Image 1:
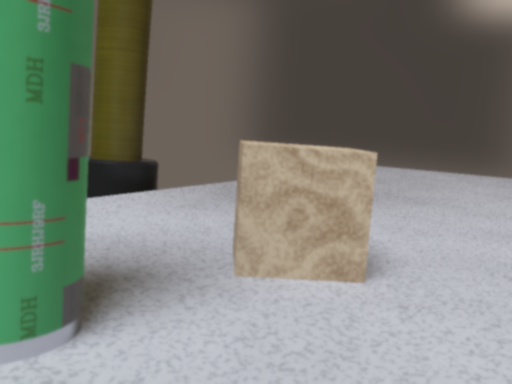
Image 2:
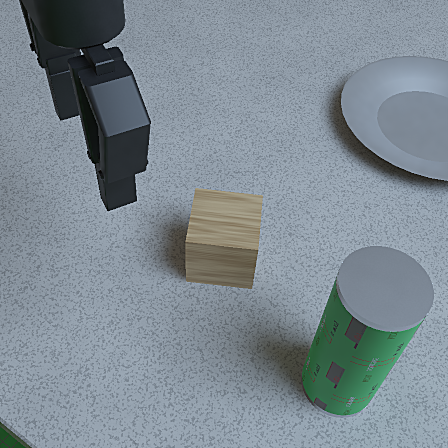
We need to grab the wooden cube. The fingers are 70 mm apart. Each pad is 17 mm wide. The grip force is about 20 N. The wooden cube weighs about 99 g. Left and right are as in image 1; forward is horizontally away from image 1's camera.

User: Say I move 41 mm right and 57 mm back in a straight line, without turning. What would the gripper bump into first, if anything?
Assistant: Nothing
